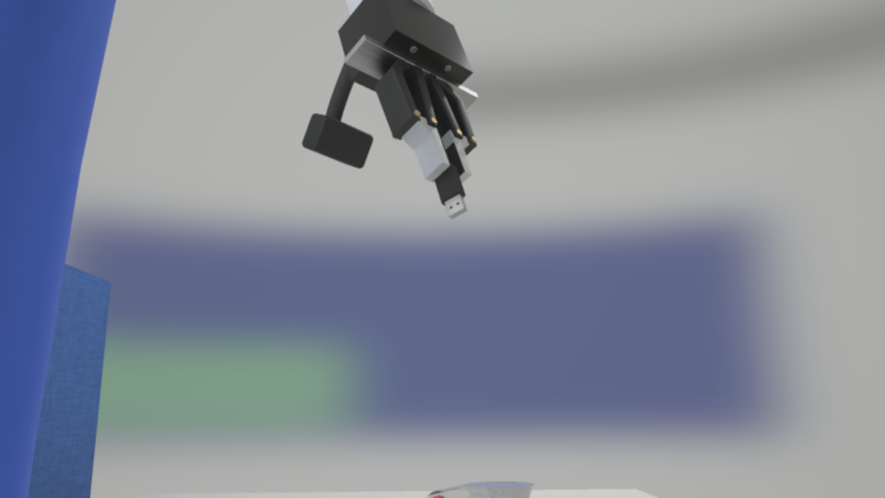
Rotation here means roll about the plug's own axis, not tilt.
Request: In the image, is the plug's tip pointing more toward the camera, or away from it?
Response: toward
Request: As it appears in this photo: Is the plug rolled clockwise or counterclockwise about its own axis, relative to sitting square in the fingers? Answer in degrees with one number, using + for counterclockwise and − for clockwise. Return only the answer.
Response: -17
